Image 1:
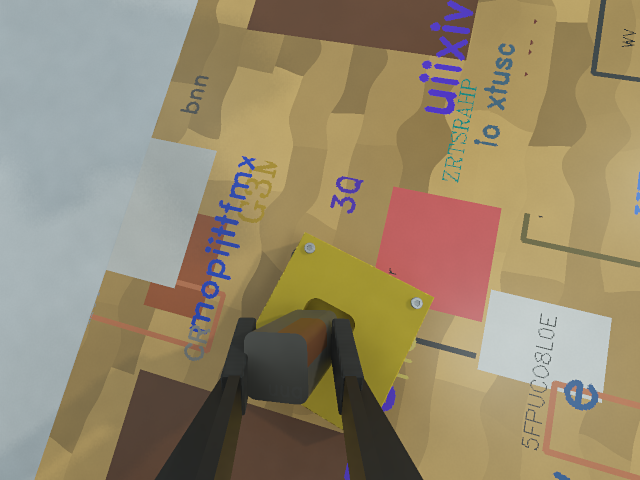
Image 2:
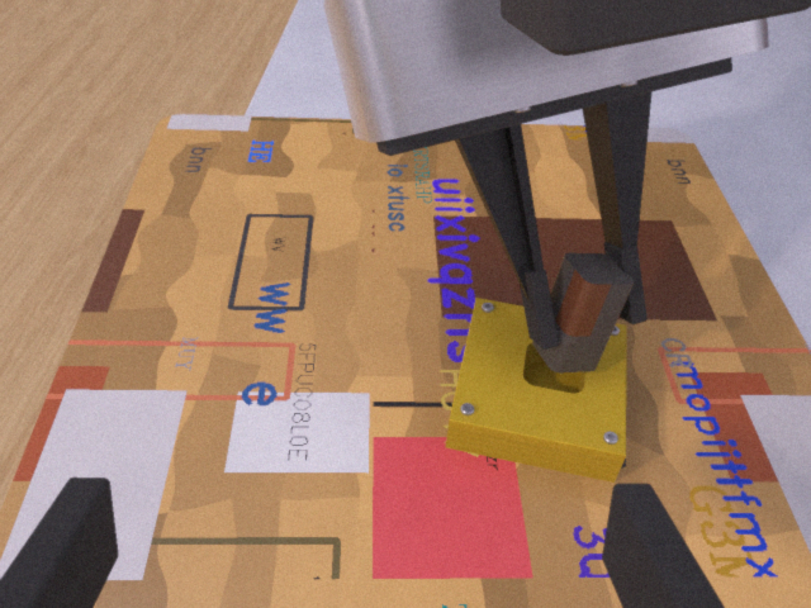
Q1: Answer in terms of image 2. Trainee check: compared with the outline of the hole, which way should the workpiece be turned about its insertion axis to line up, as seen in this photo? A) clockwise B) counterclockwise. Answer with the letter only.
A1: A

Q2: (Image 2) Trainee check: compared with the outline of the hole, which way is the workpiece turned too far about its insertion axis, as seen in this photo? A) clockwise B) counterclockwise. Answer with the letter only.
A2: B

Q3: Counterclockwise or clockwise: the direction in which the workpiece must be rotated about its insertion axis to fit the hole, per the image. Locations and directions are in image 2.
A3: clockwise

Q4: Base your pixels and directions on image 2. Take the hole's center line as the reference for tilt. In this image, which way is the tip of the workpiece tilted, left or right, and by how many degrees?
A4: Left, 5 degrees

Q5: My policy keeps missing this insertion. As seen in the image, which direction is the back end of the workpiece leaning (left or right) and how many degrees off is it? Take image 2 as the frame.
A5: Right, 5 degrees

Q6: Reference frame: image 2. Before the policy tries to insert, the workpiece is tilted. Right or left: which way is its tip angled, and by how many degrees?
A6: Left, 5 degrees

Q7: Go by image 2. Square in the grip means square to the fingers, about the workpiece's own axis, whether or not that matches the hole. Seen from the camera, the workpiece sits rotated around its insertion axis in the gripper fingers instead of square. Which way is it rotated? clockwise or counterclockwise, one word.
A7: counterclockwise

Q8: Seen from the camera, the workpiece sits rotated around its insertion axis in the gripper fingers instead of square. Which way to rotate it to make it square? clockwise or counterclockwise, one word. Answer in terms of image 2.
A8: clockwise

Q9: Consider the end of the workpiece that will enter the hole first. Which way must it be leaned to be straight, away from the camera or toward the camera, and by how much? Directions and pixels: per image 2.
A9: Away from the camera, 13°

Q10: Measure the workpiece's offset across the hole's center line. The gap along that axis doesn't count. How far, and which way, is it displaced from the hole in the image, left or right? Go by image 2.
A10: 2.1 mm right

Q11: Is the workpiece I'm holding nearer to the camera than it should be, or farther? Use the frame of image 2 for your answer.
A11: It's farther than it should be.

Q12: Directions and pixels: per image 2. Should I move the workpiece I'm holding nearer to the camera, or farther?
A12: I should move it nearer.
